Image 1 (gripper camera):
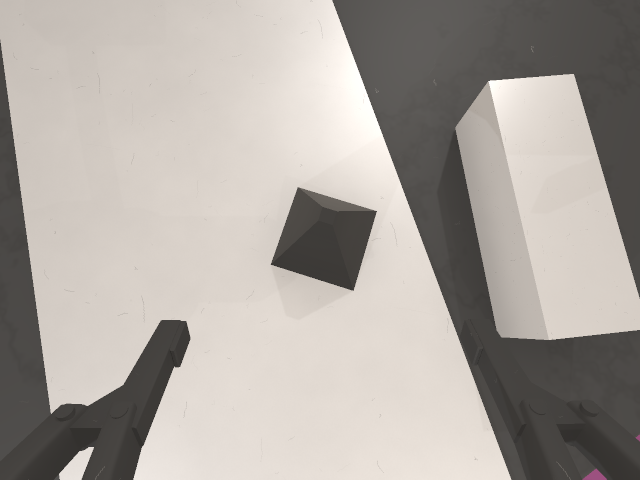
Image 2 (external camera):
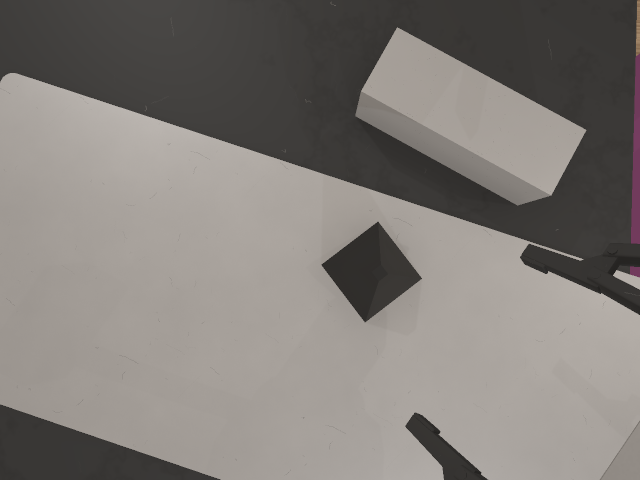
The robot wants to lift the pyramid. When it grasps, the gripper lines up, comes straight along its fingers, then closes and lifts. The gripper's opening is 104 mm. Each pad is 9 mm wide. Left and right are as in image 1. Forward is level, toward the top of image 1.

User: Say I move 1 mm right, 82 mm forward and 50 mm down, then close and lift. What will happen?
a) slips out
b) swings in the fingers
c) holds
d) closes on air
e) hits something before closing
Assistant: d

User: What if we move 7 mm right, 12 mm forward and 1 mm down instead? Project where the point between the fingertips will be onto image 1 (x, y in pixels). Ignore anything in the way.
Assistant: (342, 296)

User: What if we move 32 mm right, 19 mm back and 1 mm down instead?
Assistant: (410, 381)
